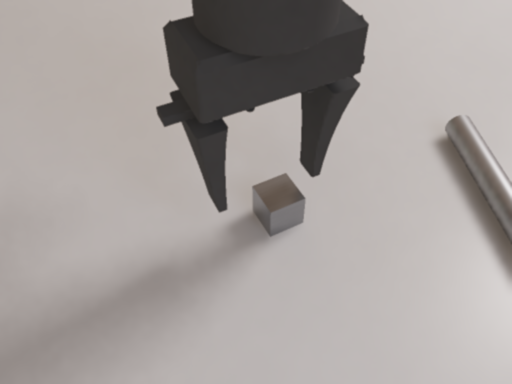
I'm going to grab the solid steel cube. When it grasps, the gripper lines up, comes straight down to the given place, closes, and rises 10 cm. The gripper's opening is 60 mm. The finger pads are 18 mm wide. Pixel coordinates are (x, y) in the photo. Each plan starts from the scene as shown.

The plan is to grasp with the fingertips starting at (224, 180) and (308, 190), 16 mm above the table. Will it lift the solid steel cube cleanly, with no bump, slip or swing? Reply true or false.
false

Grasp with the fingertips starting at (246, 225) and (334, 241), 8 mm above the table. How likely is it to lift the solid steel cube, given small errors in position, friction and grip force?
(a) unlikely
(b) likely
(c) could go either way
a

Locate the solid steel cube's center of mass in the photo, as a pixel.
(278, 204)

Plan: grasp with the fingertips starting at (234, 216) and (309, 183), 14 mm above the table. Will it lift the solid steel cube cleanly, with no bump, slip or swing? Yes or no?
Yes

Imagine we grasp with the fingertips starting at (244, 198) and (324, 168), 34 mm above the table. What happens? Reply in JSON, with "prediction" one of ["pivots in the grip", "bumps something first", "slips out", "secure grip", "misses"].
{"prediction": "misses"}

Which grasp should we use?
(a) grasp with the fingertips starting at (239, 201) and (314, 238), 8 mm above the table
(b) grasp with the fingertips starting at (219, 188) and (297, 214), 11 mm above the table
(a)
